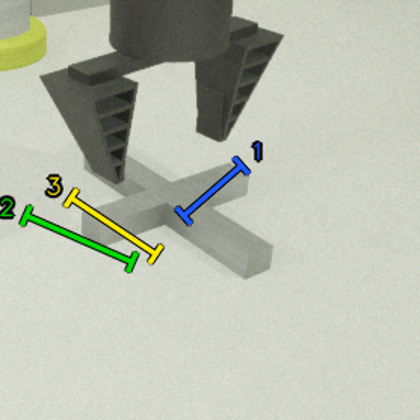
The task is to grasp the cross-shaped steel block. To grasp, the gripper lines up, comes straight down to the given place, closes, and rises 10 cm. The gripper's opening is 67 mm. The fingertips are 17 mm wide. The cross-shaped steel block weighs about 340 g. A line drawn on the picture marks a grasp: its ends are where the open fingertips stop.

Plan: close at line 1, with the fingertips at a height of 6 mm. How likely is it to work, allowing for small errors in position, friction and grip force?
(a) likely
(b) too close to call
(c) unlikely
c
